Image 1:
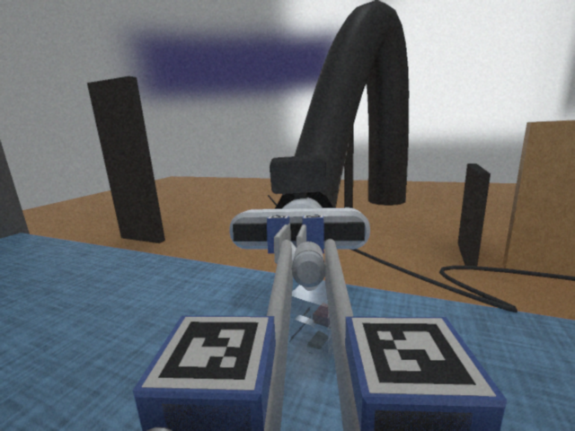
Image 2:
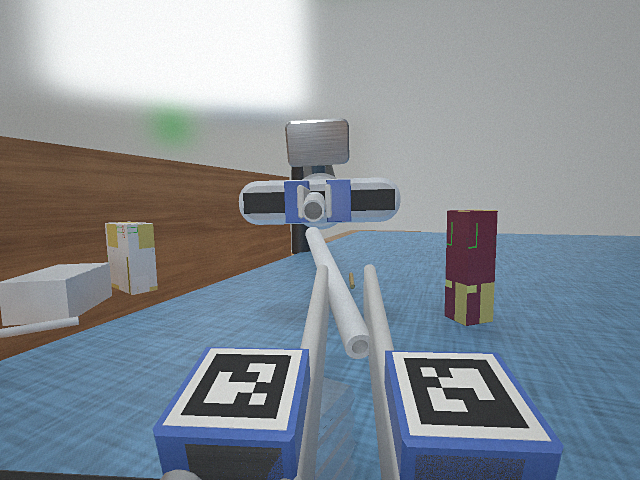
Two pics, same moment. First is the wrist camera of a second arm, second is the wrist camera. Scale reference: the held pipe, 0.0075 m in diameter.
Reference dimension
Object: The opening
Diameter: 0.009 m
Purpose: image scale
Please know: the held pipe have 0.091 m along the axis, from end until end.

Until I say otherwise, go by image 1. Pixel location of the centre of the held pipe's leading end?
(310, 282)
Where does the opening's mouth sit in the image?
(308, 255)
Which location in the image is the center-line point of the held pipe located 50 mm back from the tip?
(295, 257)
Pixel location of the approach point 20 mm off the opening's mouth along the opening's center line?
(308, 245)
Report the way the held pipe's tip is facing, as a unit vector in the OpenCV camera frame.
[0.10, 0.06, -0.99]
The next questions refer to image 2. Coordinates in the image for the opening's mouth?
(313, 210)
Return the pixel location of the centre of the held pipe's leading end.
(312, 233)
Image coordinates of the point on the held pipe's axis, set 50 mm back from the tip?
(330, 275)
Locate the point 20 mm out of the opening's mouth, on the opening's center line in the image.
(311, 220)
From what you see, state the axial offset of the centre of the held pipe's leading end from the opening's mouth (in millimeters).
0.8 mm
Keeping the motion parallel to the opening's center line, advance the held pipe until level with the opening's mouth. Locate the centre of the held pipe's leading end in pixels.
(312, 233)
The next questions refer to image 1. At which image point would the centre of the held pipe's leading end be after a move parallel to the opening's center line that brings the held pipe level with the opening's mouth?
(310, 282)
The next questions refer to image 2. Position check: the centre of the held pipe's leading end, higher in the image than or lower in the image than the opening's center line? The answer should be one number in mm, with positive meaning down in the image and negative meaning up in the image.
11.7
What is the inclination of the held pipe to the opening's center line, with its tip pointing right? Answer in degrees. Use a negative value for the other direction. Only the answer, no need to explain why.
-10
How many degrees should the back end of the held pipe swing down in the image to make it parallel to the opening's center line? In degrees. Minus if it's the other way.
-1
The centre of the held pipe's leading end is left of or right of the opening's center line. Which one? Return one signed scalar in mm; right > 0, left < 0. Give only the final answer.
-0.2
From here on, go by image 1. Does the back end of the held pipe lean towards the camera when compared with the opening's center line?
No
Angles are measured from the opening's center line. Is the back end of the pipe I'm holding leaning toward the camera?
No.
